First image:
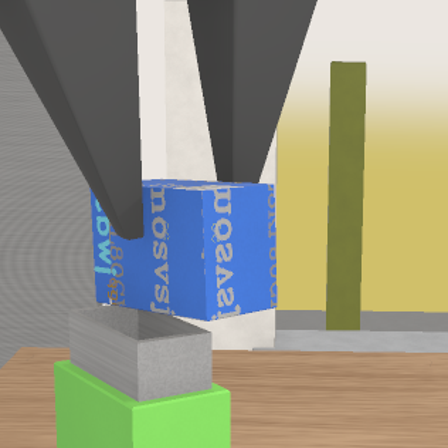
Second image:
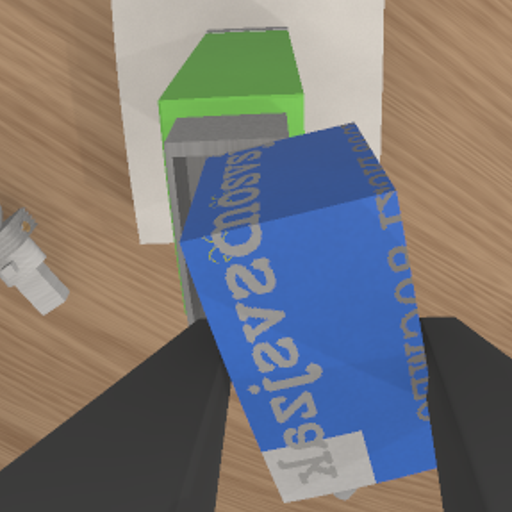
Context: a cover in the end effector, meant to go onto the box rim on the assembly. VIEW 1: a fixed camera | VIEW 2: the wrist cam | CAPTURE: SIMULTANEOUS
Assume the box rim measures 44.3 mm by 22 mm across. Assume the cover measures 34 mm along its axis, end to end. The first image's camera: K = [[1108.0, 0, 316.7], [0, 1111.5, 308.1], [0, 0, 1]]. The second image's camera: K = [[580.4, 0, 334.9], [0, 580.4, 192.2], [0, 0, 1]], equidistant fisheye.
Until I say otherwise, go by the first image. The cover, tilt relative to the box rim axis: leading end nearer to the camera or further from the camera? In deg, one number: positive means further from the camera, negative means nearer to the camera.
-3
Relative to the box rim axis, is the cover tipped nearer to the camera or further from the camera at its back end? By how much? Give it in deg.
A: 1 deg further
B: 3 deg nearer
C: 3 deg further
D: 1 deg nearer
C
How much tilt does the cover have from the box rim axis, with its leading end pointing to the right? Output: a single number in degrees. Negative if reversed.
2
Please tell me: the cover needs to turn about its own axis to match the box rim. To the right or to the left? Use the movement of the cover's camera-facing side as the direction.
left
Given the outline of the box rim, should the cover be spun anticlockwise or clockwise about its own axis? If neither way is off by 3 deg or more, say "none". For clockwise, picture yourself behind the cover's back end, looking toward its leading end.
clockwise
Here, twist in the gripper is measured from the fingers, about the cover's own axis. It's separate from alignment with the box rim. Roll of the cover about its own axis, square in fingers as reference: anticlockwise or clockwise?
anticlockwise
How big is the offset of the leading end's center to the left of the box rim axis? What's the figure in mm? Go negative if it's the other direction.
-13
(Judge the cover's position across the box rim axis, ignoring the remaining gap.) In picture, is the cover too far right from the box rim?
Yes
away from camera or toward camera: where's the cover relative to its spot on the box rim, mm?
away from camera, 5 mm
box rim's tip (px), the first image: (137, 320)
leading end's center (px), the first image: (184, 305)
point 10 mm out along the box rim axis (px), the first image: (136, 285)
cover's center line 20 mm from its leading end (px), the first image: (182, 234)
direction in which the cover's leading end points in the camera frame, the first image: [0.02, 0.98, 0.18]
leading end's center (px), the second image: (311, 261)
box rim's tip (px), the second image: (234, 252)
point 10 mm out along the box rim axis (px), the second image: (232, 280)
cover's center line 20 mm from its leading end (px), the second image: (321, 320)
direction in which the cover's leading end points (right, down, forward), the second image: [-0.11, -0.35, 0.93]
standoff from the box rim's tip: 3 mm
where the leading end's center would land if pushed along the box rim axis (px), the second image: (310, 253)
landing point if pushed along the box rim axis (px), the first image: (184, 315)
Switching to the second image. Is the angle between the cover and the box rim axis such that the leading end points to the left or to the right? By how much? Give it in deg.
0 deg
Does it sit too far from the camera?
Yes.
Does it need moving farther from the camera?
No.
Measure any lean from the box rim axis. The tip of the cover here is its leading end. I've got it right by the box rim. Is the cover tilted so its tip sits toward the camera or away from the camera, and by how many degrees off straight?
Tip away from the camera, 3°
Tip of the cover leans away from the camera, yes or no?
Yes
